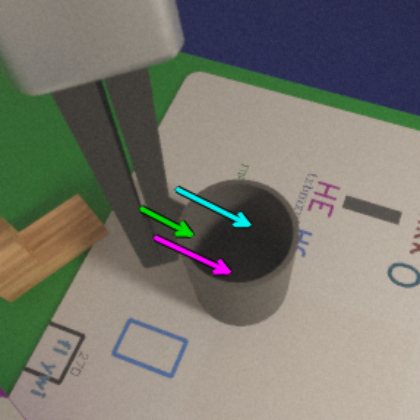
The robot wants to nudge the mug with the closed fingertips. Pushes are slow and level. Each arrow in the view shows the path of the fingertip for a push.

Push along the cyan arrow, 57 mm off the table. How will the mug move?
It slides, and turns clockwise by about 30° (seen from above).
